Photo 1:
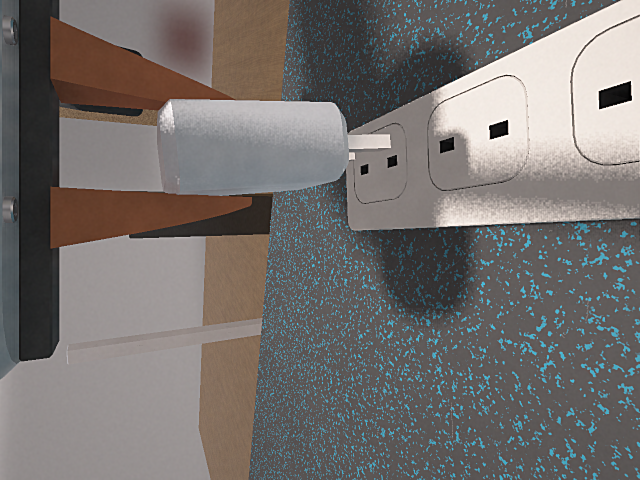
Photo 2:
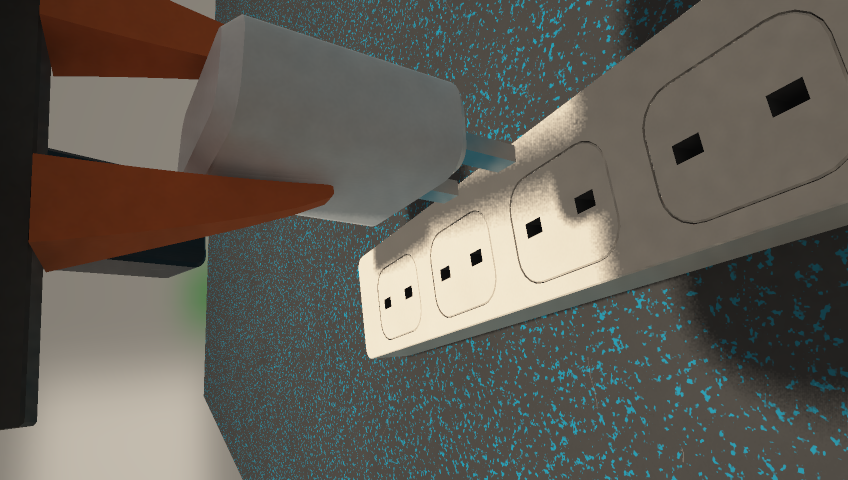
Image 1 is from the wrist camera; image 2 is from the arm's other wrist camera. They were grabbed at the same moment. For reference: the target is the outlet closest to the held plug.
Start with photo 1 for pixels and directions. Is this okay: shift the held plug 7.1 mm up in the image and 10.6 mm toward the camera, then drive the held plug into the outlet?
No. Swing the held plug's back end 6 degrees up in the image and 2 degrees toward the camera, pivoting on its tip. Then make that move, and guide it straight in.
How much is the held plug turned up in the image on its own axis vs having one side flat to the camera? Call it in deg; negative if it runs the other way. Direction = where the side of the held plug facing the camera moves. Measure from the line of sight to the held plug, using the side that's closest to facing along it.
9
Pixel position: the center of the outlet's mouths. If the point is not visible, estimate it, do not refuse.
[470, 138]
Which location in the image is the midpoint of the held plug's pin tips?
[367, 149]
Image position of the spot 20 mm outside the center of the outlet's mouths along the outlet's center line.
[426, 132]
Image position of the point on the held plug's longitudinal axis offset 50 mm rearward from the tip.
[213, 155]
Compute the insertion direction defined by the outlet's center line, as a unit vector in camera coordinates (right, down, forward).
[0.89, -0.02, 0.46]
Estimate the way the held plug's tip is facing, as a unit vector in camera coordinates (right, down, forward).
[0.91, -0.11, 0.39]
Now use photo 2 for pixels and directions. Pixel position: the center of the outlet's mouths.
[557, 215]
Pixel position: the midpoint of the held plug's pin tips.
[478, 177]
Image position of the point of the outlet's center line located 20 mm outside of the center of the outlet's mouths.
[501, 212]
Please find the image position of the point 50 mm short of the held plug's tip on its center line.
[271, 130]
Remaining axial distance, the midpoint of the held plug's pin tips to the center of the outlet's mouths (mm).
34.6 mm
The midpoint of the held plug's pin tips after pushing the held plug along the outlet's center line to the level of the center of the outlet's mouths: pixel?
[584, 187]
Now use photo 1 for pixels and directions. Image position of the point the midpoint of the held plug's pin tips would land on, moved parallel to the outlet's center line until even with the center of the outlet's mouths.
[444, 156]
